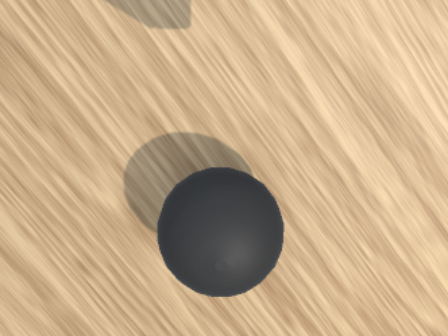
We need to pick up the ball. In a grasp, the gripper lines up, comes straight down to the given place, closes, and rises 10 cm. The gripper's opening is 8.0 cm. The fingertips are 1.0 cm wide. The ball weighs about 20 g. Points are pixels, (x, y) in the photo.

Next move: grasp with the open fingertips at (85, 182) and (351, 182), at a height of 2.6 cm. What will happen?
It slips out as the fingers close.
